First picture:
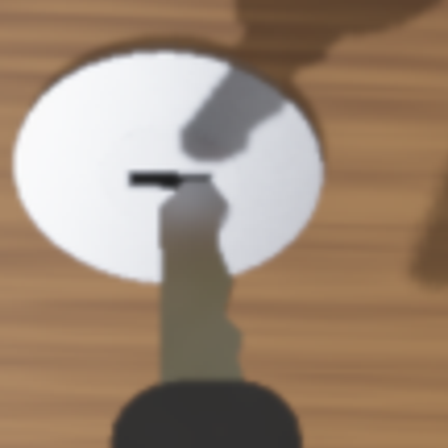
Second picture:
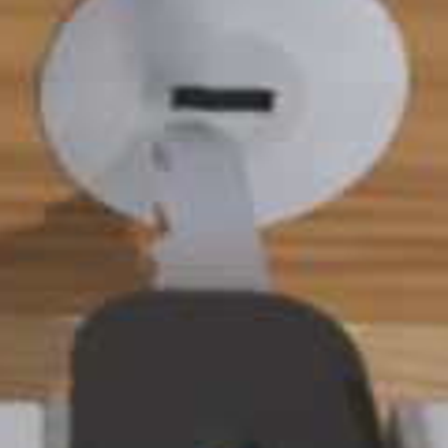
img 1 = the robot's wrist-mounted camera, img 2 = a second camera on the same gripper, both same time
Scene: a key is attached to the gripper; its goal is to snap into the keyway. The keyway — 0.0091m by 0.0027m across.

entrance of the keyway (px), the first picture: (169,180)
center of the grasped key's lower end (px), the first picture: (199,186)
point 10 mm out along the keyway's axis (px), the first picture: (167,252)
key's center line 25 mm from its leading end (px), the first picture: (205,404)
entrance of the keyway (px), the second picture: (222,99)
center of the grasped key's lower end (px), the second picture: (187,132)
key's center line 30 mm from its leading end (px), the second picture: (215,379)
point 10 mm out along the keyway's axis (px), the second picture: (236,177)
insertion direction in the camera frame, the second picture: [0.00, -0.53, 0.85]
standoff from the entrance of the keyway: 2.5 mm
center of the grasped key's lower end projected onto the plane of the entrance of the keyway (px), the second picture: (184,113)
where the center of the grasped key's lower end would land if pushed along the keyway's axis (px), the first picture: (200,168)
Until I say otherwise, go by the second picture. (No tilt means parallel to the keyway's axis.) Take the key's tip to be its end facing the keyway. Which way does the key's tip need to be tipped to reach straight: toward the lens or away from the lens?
Toward the lens, by 9.7°.
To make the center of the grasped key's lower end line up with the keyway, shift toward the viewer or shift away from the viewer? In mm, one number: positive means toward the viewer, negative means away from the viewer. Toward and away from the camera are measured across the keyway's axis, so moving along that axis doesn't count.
+1.0
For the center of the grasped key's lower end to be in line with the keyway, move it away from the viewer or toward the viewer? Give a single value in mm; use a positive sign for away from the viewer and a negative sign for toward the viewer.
-1.0
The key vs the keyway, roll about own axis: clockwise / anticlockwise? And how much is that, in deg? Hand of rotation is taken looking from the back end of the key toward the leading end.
anticlockwise, 2.3°
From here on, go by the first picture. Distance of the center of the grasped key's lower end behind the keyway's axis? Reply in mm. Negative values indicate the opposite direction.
-1.8
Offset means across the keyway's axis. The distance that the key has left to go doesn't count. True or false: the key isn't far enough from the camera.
True
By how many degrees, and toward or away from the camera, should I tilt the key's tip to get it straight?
9.5 degrees, away from the camera.
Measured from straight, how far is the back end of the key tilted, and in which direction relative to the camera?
9.5°, away from the camera
